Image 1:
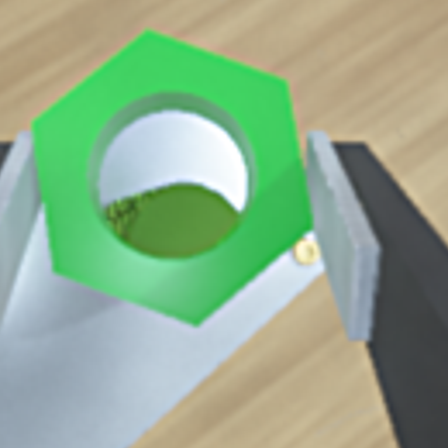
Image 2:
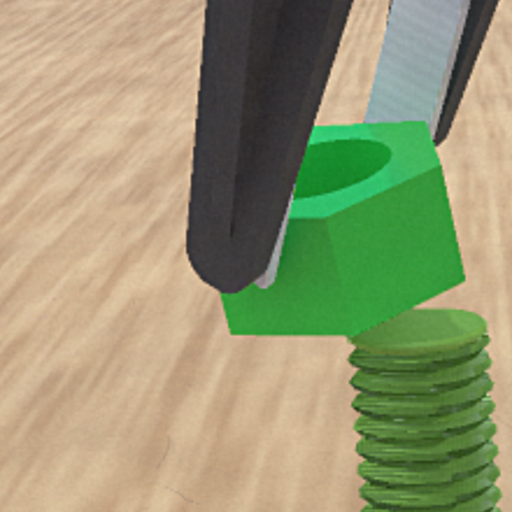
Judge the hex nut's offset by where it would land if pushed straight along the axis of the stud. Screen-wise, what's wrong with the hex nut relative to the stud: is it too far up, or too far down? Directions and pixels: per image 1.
It's too far up on the screen.
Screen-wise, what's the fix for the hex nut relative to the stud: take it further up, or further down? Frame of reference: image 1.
Take it further down on the screen.
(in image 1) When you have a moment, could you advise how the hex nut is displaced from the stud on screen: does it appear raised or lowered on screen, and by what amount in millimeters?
Raised, 8.9 mm
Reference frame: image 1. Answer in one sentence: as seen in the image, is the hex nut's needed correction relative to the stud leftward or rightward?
Its needed correction is rightward.
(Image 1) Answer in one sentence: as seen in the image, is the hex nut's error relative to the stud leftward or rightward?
Its error is leftward.
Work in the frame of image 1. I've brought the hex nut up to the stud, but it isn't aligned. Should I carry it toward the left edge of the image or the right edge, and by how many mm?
The right edge, 4.1 mm
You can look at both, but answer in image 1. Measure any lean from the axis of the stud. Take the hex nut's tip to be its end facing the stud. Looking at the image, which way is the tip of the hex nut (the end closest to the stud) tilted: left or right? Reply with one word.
right
